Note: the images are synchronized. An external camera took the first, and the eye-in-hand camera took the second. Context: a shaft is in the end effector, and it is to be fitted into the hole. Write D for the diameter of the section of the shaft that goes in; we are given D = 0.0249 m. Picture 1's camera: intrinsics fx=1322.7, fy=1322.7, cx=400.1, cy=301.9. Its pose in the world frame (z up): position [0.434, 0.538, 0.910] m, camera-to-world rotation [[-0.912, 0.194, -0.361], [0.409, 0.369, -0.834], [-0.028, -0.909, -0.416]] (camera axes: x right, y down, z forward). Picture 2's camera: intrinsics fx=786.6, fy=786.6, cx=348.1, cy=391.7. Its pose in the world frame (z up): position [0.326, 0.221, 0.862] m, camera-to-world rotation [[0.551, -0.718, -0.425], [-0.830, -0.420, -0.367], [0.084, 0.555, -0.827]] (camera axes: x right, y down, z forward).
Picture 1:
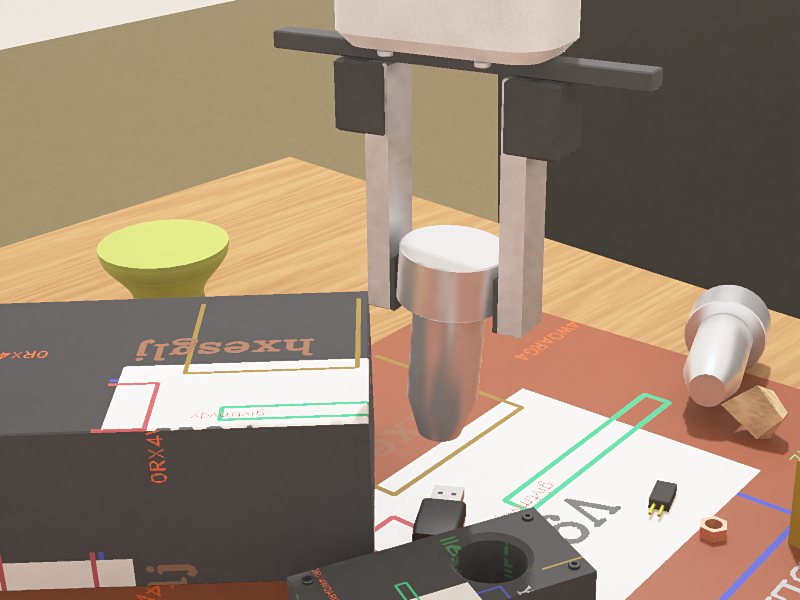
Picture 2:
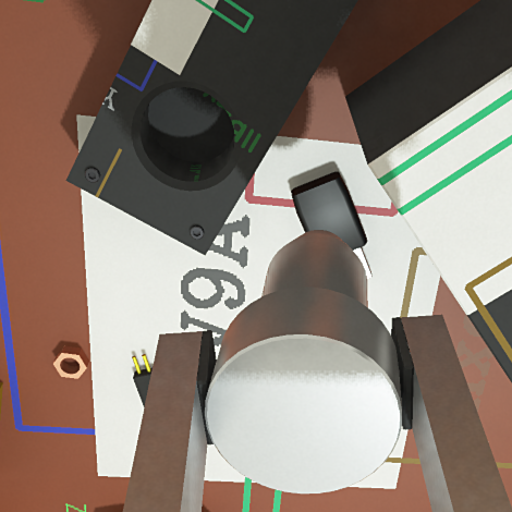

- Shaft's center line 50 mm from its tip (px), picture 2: (309, 359)
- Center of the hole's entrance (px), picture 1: (490, 557)
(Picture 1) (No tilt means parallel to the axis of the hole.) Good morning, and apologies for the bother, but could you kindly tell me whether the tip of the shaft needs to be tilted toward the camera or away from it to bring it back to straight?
Toward
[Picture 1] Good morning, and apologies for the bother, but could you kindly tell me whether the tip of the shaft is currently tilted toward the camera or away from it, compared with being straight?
Away
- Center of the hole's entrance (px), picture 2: (187, 138)
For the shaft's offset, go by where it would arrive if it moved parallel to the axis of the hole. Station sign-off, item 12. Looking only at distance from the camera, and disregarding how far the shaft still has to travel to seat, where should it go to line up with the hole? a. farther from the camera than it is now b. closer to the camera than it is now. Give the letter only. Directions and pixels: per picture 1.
b
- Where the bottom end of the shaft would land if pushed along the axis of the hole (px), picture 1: (440, 496)
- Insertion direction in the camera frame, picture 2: [-0.08, -0.56, 0.83]
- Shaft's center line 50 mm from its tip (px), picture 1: (449, 305)
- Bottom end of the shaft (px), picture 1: (439, 430)
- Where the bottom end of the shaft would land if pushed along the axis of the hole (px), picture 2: (314, 217)
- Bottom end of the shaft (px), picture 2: (319, 257)
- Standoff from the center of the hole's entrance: 27.9 mm
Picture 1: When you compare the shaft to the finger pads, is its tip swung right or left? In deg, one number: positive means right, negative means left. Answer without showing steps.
-5
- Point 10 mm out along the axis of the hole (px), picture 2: (183, 149)
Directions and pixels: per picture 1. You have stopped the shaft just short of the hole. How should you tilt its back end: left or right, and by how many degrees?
Left, 5°
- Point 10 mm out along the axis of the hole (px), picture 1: (490, 532)
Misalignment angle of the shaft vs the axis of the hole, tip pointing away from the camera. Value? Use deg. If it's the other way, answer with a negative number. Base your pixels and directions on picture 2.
-1
